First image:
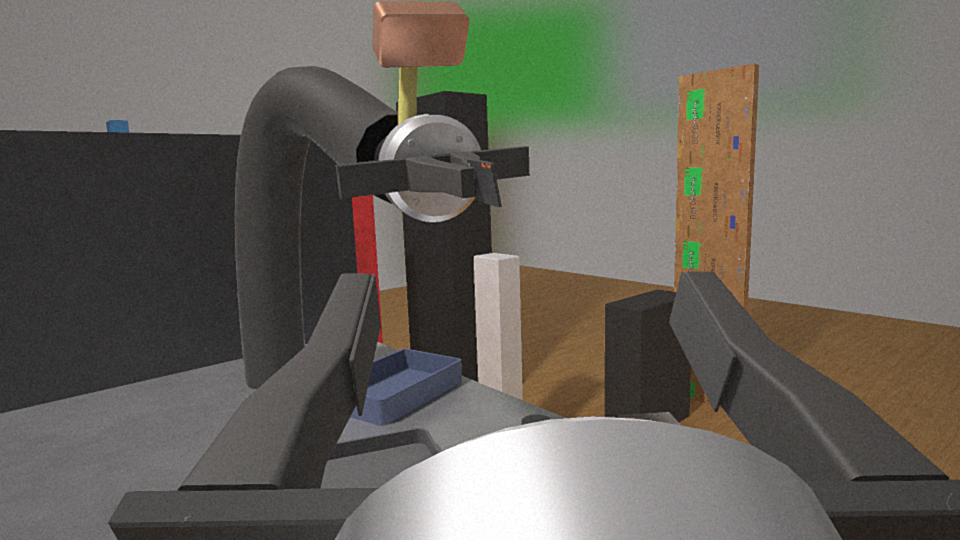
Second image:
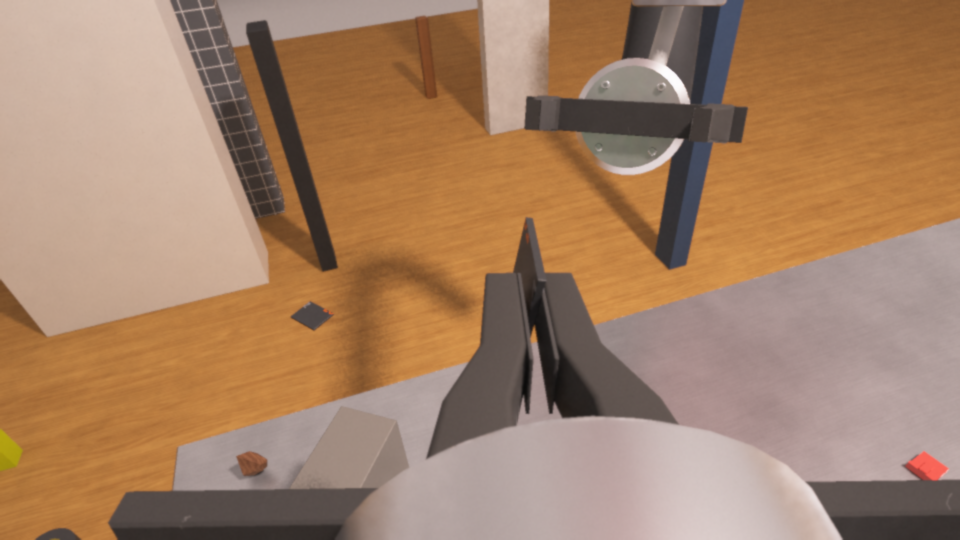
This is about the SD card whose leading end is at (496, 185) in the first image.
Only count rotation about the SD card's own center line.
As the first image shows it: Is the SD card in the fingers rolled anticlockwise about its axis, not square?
Yes
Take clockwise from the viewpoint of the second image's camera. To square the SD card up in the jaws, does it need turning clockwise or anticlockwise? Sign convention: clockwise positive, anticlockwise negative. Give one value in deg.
-9
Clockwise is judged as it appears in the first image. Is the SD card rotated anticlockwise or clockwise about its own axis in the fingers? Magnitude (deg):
Anticlockwise, 9°
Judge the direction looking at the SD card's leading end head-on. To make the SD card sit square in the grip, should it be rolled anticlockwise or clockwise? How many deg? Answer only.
Clockwise, 9°
